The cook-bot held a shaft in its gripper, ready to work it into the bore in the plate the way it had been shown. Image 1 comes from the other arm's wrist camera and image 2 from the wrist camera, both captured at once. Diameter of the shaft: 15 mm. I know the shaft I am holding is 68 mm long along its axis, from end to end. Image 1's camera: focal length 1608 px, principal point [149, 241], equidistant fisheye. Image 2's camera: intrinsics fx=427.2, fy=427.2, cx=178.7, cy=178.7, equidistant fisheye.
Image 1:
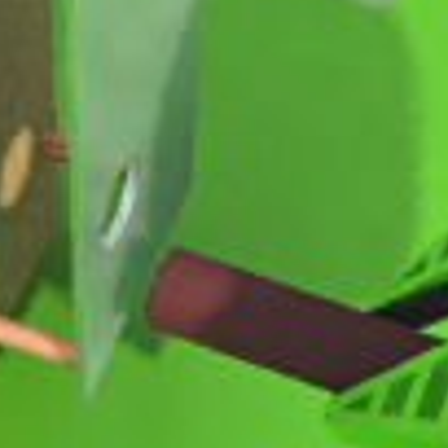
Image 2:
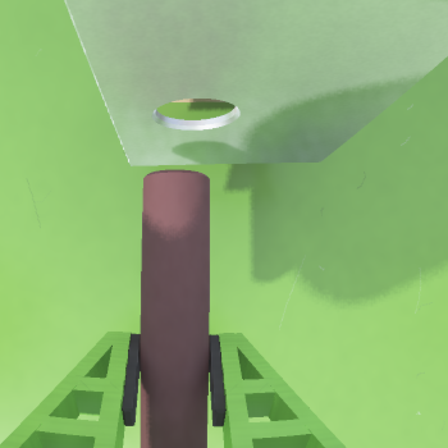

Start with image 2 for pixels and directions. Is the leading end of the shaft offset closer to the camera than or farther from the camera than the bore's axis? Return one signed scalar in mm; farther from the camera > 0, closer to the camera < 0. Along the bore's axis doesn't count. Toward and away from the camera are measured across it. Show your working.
Image 2: tip at [176, 176], bore at [196, 115]
Image 1: tip at [160, 285], bore at [122, 199]
Let g be the gap along the axis, d the offset away from image 2's camera, and s the offset to the right in image 2
s ≈ -4.5 mm
In image 2 it looks 13.4 mm out along the axis: 0.93 g + 0.36 d + 0.01 s = 13.4
In image 1 it looks 12.3 mm across the axis (down is positive): 0.58 d - 0.81 s = 12.3
Solving: g = 8.7 mm, d = 14.9 mm
Answer: 14.9
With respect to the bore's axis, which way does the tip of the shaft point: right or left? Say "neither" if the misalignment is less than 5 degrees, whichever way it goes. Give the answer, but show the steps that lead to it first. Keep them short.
Tip at [176, 176]
50 mm back along its center line: [174, 399]
If it were straight, that would be at [182, 399]
The difference has a component of 8.4 px left
At about 4.56 px/mm, that's 8.4 / 4.56 = 1.8 mm
Its back end leans asin(1.8 / 50) = 2° that way, so its tip points right
Answer: neither
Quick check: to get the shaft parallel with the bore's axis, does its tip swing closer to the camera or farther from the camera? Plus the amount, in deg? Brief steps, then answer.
If it were straight, the shaft would be seen about 77° from end-on
It's seen about 77° from end-on
Its back end leans 77 - 77 = 0°
Answer: 0 degrees
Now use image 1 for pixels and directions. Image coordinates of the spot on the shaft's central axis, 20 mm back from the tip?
[267, 323]
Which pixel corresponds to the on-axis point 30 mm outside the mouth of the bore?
[290, 252]
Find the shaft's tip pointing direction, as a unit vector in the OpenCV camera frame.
[-0.92, -0.32, 0.23]
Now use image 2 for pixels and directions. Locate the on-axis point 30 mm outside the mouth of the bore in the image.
[201, 271]
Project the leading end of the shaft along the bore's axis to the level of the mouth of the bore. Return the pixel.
[175, 139]
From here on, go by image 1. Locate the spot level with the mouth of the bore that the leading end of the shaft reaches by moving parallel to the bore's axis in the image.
[113, 270]
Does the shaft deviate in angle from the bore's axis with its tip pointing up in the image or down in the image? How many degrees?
2 degrees up
